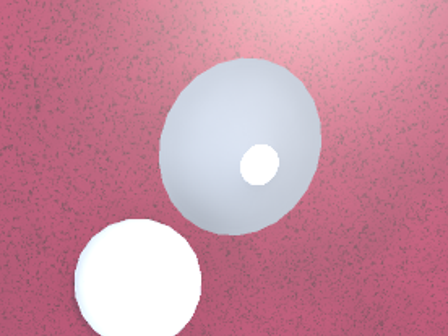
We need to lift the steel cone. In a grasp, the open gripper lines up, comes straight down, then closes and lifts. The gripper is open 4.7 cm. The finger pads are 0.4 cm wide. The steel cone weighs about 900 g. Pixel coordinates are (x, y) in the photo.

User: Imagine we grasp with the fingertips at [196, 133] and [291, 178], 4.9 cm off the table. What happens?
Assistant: It slips out of the fingers as they lift.
